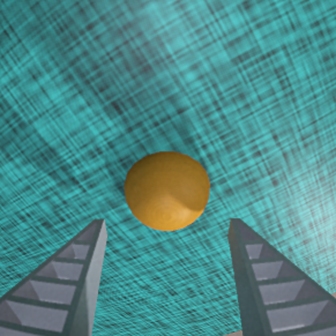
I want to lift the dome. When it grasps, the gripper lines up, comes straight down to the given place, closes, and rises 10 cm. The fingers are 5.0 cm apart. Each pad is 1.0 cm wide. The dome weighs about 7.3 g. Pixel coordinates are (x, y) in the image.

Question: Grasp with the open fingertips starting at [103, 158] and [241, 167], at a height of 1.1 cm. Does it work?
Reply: No.
